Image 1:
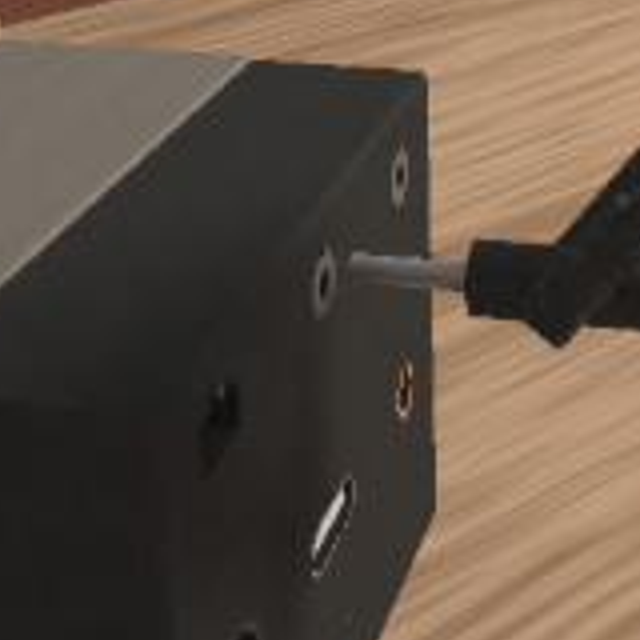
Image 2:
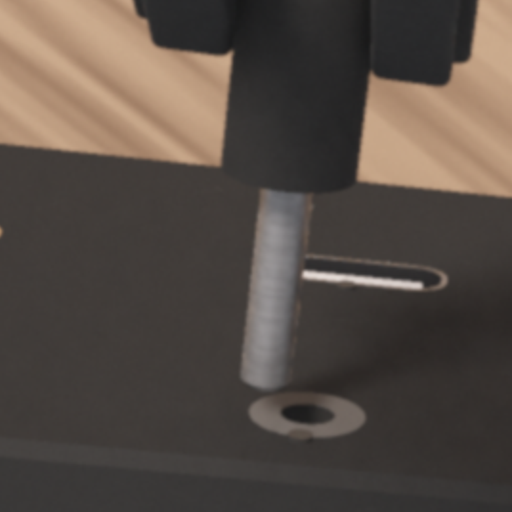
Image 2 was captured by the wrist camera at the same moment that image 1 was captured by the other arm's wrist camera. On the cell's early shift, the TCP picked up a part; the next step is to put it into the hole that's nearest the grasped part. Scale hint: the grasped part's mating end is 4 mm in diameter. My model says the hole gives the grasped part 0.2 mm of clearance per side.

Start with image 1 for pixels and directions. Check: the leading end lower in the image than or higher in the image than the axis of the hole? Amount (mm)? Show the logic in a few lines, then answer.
Leading end at (349,268), hole at (323,283)
Gap along the axis ≈ 2.6 mm
Pushed straight in, it lands at (331,266)
Its miss has a component of 17.3 px up in the image
Scale that way ≈ 7.33 px/mm
Offset = 17.3 / 7.33 = 2.4 mm
=> higher, 2.4 mm
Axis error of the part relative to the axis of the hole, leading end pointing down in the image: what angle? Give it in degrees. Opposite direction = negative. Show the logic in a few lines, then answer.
Leading end at (349,268)
30 mm back along its center line: (561,284)
If it were straight, that would be at (562,288)
The difference has a component of 4.2 px up in the image
At about 7.56 px/mm, that's 4.2 / 7.56 = 0.6 mm
Its tail end leans asin(0.6 / 30) = 1° that way, so its leading end points down in the image
=> +1
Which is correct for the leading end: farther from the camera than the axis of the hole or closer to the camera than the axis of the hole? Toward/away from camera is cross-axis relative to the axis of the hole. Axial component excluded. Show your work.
Image 1: leading end at (349,268), hole at (323,283)
Image 2: leading end at (265,384), hole at (307,414)
Let g be the gap along the axis, d the offset away from image 1's camera, and s the offset downward in image 1
s ≈ -2.4 mm
In image 1 it looks 3.3 mm out along the axis: 0.96 g + 0.29 d = 3.3
In image 2 it looks -3.6 mm across the axis (right is positive): -0.85 d + 0.52 s = -3.6
Solving: g = 2.6 mm, d = 2.8 mm
=> farther
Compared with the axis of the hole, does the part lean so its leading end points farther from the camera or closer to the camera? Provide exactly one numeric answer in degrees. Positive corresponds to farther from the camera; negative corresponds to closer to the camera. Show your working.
If it were straight, the part would be seen about 74° from end-on
It's seen about 71° from end-on
Its tail end leans 74 - 71 = 3° closer to the camera, so its leading end points farther from the camera
=> +3
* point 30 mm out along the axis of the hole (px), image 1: (538,304)
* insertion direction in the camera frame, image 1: [-0.97, -0.05, 0.25]
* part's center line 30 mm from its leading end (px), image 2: (306,22)
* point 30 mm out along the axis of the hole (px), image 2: (339,53)
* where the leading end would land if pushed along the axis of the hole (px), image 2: (262,414)
